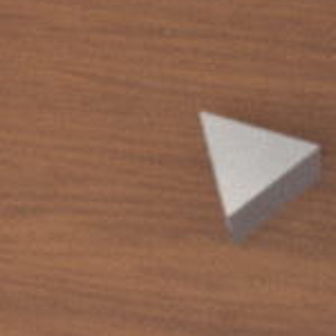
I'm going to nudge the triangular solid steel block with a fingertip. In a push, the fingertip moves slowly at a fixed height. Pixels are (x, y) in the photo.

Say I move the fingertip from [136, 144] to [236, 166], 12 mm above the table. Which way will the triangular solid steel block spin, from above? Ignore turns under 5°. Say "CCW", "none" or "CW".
CW
